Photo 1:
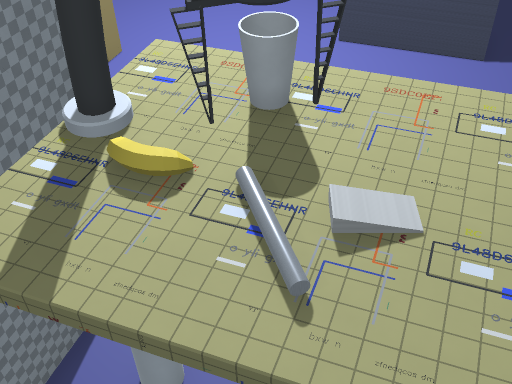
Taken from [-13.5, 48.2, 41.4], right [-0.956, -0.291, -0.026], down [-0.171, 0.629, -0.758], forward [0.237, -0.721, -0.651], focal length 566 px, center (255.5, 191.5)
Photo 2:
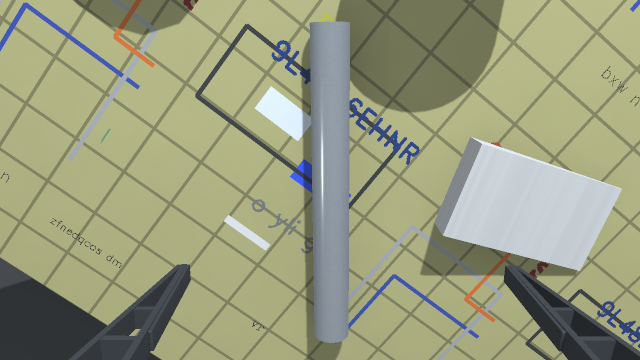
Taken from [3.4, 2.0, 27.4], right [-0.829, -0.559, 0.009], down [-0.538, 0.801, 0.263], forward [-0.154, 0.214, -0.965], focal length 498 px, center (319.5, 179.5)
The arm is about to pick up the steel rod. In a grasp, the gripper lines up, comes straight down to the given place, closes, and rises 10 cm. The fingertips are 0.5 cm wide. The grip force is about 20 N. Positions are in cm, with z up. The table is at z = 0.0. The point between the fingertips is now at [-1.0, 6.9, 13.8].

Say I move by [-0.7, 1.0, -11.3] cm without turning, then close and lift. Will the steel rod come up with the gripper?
No

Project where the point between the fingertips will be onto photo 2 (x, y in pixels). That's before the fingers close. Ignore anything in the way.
[334, 198]

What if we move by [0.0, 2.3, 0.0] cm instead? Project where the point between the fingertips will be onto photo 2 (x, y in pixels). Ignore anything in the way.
[305, 328]

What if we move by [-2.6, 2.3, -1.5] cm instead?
[369, 343]

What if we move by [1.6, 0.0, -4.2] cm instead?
[306, 201]

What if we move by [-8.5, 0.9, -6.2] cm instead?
[482, 322]

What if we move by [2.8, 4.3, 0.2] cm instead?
[192, 337]

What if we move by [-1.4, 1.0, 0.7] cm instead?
[368, 334]
